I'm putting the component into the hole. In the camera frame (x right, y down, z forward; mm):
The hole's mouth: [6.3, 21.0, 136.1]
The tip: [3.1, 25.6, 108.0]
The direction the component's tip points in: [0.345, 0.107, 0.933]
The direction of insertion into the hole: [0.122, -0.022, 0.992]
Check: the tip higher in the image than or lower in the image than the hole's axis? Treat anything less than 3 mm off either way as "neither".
lower
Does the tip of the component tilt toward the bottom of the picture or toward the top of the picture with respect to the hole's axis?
down
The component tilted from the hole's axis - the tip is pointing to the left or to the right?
right
